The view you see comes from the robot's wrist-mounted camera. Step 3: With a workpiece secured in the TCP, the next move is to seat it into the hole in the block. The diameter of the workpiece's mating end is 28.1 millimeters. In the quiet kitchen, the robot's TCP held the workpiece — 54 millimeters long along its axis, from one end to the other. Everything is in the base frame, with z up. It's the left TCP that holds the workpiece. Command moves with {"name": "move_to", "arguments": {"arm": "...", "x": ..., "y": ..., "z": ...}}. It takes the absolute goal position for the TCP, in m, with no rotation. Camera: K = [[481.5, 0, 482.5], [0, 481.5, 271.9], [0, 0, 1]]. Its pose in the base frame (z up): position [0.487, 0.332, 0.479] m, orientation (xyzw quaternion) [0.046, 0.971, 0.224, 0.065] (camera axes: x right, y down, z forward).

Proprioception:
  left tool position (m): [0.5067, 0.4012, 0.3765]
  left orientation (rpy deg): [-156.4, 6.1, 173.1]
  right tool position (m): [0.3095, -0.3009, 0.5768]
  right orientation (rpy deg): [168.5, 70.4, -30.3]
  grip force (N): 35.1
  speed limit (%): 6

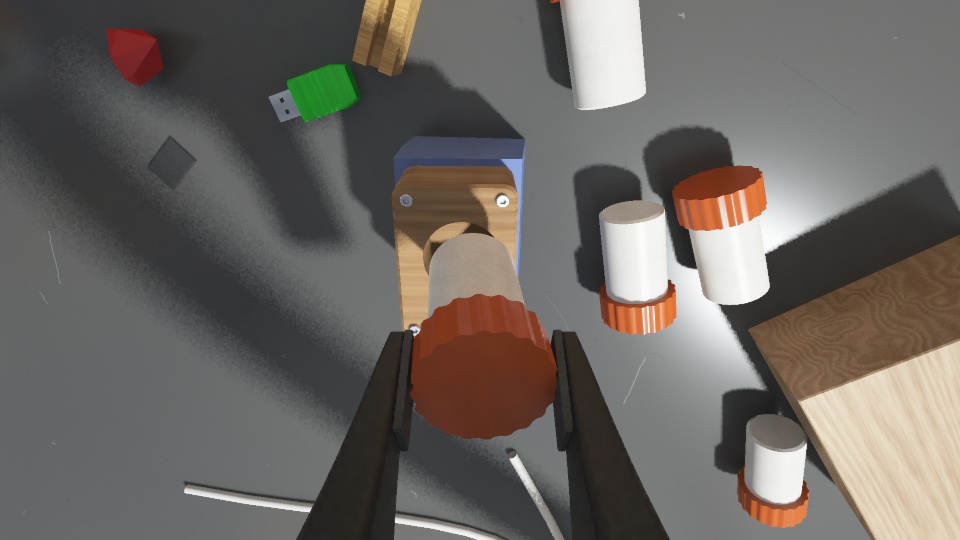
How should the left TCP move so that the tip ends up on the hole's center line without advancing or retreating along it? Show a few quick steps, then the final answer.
Now at [0.5067, 0.4012, 0.3765]
Move by [0.0044, 0.0040, 0.0004]
x: 0.5067 + 0.0044 = 0.5111
y: 0.4012 + 0.0040 = 0.4052
z: 0.3765 + 0.0004 = 0.3769
Answer: {"name": "move_to", "arguments": {"arm": "left", "x": 0.5111, "y": 0.4052, "z": 0.3769}}
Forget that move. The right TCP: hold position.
{"name": "move_to", "arguments": {"arm": "right", "x": 0.3095, "y": -0.3009, "z": 0.5768}}
